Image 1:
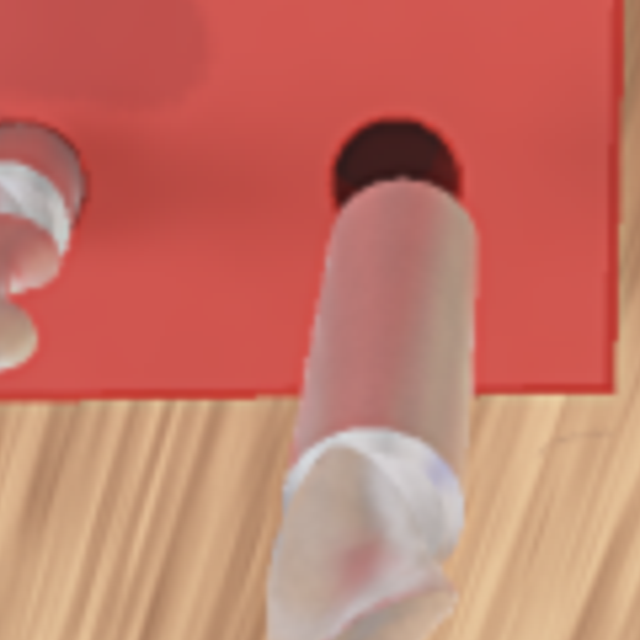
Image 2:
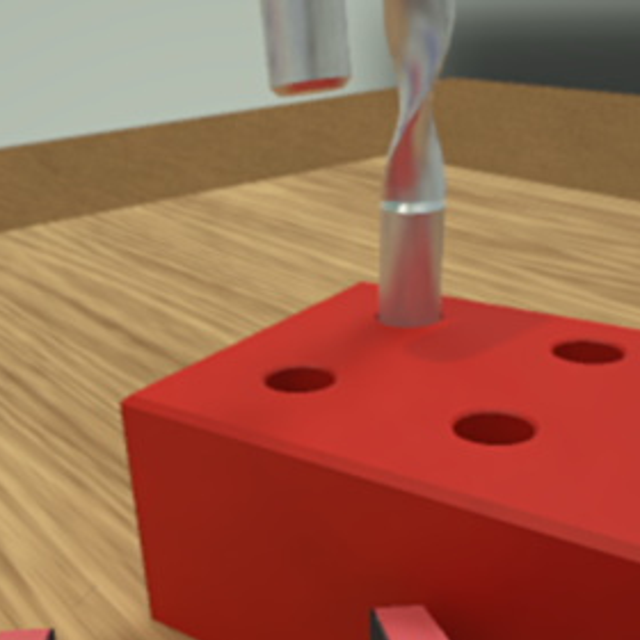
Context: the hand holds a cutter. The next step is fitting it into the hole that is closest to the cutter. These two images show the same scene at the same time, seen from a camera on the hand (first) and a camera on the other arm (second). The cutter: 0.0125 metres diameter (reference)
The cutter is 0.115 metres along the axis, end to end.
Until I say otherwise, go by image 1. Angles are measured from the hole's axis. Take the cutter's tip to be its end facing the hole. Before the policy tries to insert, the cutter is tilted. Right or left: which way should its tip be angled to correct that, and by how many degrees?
Left, 6 degrees

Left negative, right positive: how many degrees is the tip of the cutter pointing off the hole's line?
6°

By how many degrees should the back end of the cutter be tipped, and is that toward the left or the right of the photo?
6°, toward the right.

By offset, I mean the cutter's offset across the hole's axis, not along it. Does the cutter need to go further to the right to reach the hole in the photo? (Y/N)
Y

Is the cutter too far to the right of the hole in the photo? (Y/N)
N

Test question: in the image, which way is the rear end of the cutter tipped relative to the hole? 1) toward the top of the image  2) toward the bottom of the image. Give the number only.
2

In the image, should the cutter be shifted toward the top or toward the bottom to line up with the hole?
Toward the bottom
